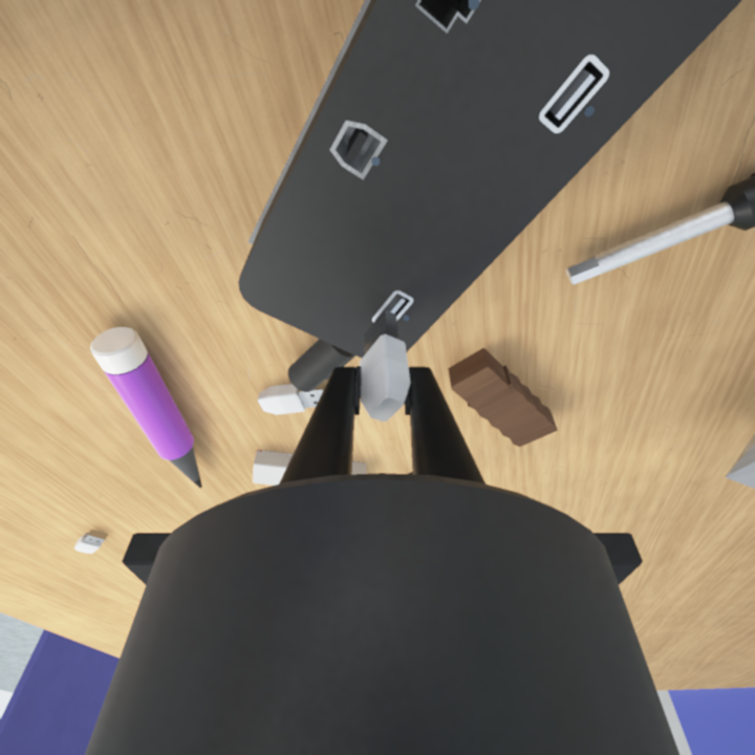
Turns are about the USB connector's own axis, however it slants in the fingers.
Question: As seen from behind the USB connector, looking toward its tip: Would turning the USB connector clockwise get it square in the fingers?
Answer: no

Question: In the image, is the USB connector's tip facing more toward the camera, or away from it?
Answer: away
